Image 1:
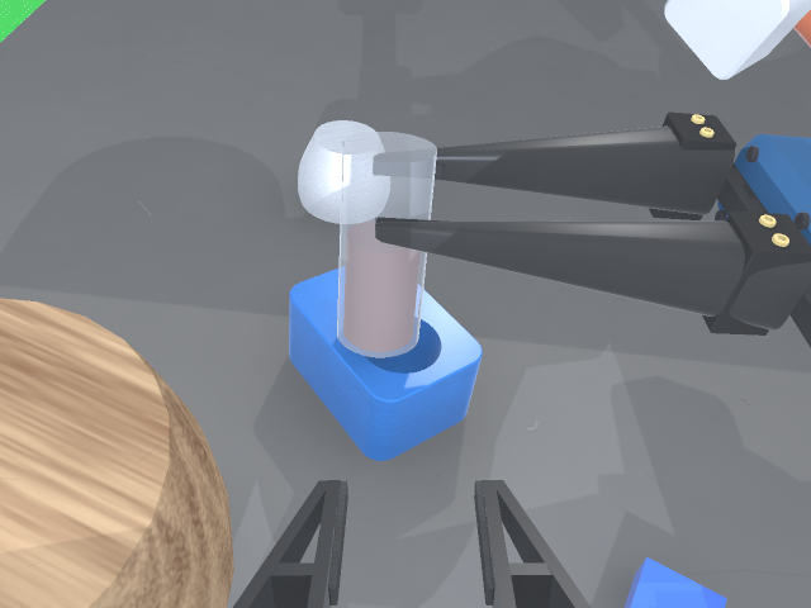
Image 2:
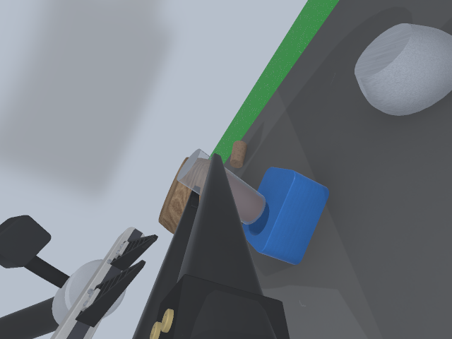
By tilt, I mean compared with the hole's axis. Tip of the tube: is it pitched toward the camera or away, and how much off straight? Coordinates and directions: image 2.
Away, 7°
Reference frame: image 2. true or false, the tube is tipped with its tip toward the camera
false
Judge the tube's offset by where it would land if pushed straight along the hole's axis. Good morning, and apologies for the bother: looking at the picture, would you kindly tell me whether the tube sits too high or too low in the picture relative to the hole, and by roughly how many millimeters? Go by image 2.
Too high, by 4.4 mm
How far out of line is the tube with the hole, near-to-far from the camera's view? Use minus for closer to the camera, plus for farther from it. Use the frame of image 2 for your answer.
+6.0 mm
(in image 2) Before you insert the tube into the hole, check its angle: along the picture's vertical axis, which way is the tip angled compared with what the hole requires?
Down
